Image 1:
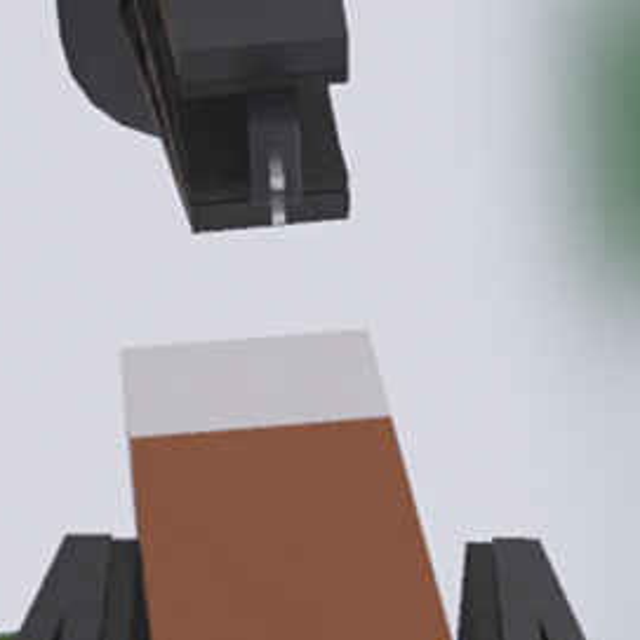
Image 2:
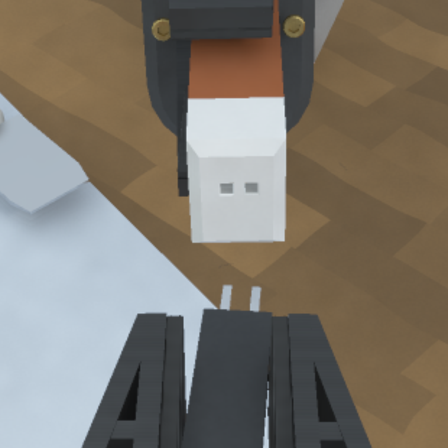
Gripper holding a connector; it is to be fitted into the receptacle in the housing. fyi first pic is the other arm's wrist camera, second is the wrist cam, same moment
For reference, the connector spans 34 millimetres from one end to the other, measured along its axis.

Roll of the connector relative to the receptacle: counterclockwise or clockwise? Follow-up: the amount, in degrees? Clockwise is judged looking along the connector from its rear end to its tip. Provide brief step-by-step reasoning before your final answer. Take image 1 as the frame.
Across its tip, its midline runs from (271,201) to (284,200)
Matched to the receptacle, that would run from (271,201) to (284,201)
So it's rolled about 2° clockwise
Answer: Clockwise, 2°

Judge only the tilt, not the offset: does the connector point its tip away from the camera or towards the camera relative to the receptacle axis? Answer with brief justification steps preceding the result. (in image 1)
Tip at (277,201)
20 mm back along its center line: (270,100)
If it were straight, that would be at (251,86)
The difference has a component of 16.7 px away from the camera
At about 9.35 px/mm, that's 16.7 / 9.35 = 1.8 mm
Its rear end leans asin(1.8 / 20) = 5° that way, so its tip points towards the camera
Answer: Towards

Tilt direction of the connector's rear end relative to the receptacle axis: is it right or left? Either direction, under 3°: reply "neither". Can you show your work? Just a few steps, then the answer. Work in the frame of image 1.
Tip at (277,201)
20 mm back along its center line: (270,100)
If it were straight, that would be at (251,86)
The difference has a component of 16.7 px right
At about 10.53 px/mm, that's 16.7 / 10.53 = 1.6 mm
Its rear end leans asin(1.6 / 20) = 5° that way, so its tip points left
Answer: Right

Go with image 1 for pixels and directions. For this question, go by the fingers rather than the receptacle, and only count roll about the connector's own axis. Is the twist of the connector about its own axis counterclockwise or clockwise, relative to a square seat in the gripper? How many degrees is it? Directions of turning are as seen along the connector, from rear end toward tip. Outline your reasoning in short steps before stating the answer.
Across its tip, its midline runs from (271,201) to (284,200)
Square in the fingers, that would run from (271,201) to (284,200)
So it's rolled about 0°
Answer: 0°
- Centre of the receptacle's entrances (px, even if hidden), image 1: (267,392)
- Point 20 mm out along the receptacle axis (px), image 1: (238,246)
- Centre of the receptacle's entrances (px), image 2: (239,189)
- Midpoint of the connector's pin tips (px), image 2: (242,289)
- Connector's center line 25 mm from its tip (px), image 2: (225,431)
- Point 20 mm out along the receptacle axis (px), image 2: (239,282)
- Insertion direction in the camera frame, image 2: [0.02, -0.67, 0.74]
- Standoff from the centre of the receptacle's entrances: 26.0 mm
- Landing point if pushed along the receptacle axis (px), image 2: (240,165)
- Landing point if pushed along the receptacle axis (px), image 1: (320,384)
